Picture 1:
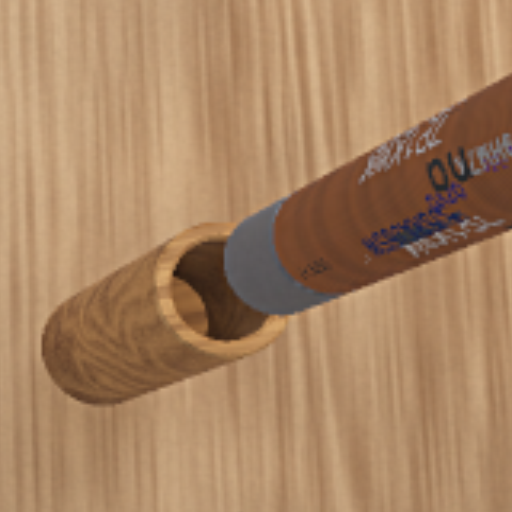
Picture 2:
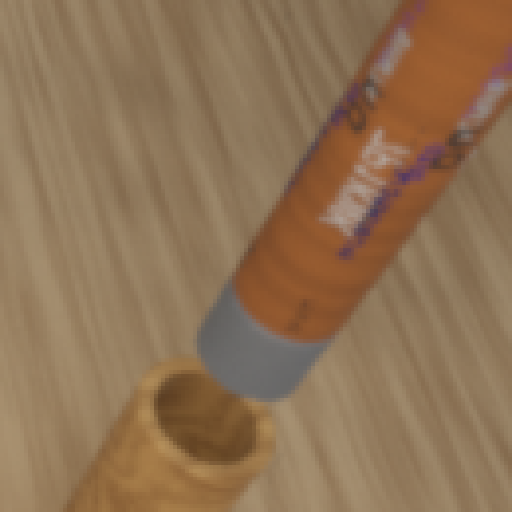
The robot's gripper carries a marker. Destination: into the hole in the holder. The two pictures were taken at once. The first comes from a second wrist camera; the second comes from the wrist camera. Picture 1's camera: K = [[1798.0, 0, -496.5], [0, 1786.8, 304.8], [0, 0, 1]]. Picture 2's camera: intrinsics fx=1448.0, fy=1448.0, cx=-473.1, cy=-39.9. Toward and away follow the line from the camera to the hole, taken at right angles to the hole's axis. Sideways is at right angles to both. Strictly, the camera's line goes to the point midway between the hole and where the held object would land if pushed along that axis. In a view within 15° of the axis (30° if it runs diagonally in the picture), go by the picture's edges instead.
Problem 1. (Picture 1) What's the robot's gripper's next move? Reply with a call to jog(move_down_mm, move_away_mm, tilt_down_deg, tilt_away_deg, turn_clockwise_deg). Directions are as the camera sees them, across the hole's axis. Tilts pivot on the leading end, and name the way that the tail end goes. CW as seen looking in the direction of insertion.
jog(0.1, -0.1, 0, 0, 0)
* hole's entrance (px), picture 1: [224, 289]
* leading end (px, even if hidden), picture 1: [273, 264]
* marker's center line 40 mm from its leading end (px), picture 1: [465, 175]
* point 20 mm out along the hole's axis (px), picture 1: [298, 254]
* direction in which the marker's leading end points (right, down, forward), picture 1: [0.00, 0.18, 0.98]
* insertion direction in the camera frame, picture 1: [0.00, 0.18, 0.98]
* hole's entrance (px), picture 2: [206, 414]
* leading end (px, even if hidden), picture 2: [245, 359]
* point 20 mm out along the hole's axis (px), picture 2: [264, 330]
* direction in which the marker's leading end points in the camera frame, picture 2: [0.00, 0.71, 0.71]
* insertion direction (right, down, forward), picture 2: [0.00, 0.71, 0.71]
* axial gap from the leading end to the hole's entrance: 13.7 mm
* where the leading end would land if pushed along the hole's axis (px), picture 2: [206, 416]
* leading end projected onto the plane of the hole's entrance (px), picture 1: [224, 288]
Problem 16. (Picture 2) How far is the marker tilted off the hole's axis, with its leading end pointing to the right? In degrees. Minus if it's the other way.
0
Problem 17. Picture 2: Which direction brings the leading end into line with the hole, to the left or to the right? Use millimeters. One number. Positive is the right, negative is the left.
-0.1
